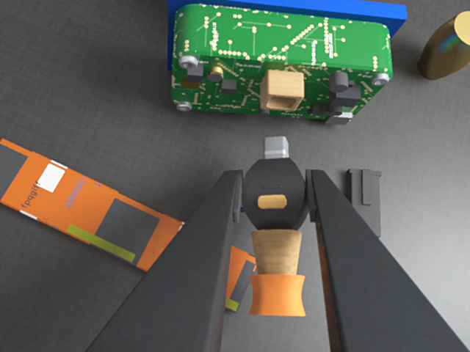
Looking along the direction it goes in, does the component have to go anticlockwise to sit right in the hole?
No
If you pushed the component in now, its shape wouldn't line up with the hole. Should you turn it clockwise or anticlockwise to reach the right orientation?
Turn it clockwise.
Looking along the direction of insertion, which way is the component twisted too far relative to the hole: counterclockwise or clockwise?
counterclockwise
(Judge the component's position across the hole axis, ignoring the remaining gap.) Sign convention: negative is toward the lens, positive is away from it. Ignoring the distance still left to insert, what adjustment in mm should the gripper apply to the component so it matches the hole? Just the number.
-7.8
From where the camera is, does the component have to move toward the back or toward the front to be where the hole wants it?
front
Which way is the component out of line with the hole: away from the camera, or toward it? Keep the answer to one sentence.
It is out of line away from the camera.
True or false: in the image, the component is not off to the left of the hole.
False
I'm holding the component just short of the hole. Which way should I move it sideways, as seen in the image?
Right.
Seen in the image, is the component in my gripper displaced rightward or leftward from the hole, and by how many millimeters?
Leftward, 2.2 mm
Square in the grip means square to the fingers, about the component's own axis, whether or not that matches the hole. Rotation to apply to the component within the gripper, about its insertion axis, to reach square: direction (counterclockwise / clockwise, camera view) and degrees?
clockwise, 11°
